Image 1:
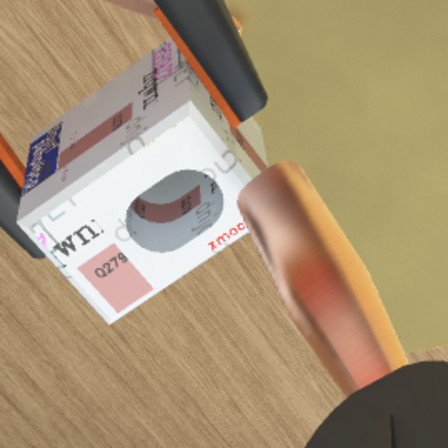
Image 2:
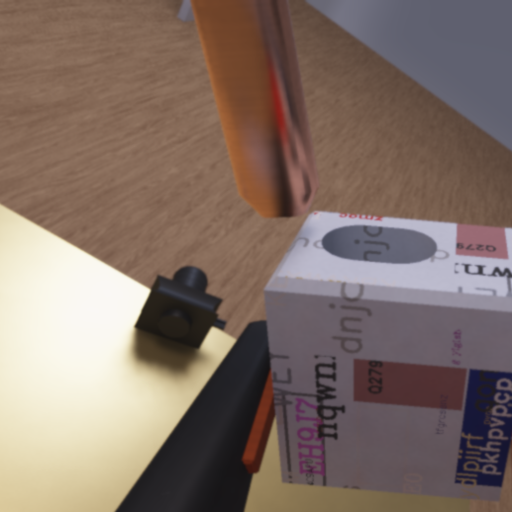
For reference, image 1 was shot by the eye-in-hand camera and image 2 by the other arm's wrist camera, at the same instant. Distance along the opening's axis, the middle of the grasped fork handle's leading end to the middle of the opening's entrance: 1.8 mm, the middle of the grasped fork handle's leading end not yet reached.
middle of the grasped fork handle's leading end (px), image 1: (266, 183)
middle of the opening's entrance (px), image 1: (174, 211)
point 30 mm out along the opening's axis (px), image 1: (179, 296)
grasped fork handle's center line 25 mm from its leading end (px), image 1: (297, 238)
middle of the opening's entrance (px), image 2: (379, 243)
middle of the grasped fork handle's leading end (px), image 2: (284, 212)
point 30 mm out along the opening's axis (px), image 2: (385, 33)
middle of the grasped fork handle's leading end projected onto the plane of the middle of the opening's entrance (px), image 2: (284, 222)
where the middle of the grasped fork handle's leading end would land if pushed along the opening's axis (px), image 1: (265, 178)
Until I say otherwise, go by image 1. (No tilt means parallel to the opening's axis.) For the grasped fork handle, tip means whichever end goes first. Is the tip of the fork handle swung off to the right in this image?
No.
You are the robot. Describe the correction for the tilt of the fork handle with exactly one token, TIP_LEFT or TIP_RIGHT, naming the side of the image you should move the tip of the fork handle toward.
TIP_RIGHT
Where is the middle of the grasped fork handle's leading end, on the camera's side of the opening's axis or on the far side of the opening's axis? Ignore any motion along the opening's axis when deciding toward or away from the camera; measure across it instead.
camera's side
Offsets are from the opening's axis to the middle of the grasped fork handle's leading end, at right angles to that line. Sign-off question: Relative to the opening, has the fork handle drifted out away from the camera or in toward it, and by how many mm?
In toward the camera, 4 mm
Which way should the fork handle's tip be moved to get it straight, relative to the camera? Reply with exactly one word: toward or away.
toward
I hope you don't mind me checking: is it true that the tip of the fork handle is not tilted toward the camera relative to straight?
Yes
